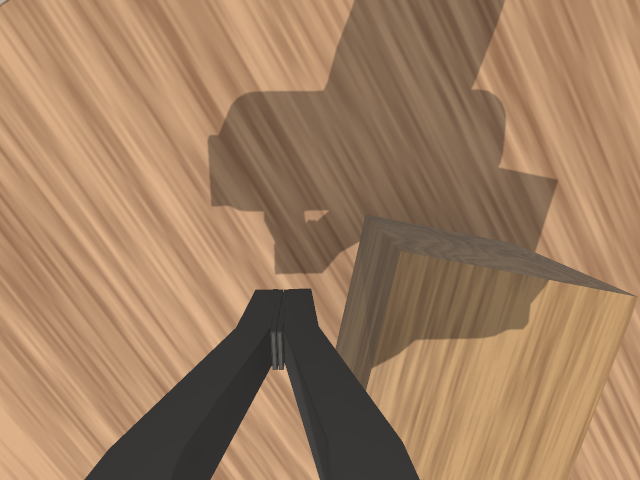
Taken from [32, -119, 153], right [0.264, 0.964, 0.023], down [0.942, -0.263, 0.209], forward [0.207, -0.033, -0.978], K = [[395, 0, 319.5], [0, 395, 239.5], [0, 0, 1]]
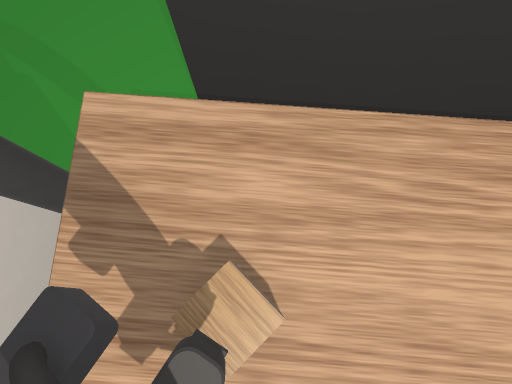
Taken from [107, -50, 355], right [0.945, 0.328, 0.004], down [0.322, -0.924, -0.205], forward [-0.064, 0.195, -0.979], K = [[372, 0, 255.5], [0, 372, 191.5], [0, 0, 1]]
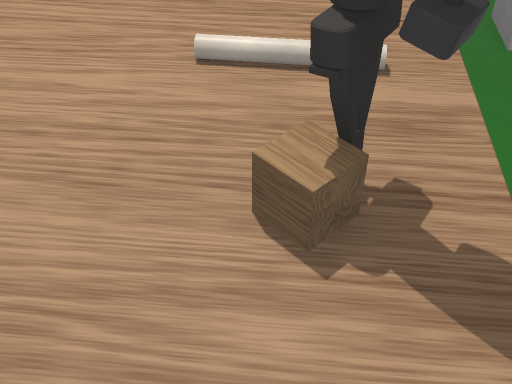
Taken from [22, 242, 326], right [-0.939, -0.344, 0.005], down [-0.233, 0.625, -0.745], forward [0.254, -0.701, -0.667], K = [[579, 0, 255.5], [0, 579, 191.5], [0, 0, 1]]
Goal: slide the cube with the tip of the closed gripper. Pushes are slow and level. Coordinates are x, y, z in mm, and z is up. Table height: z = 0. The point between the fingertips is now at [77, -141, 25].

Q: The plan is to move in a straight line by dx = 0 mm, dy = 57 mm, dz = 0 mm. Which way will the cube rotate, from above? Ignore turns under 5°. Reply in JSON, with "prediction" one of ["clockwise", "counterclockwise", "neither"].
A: {"prediction": "clockwise"}

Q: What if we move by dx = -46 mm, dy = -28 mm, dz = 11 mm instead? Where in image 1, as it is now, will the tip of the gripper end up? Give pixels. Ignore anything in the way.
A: [144, 200]
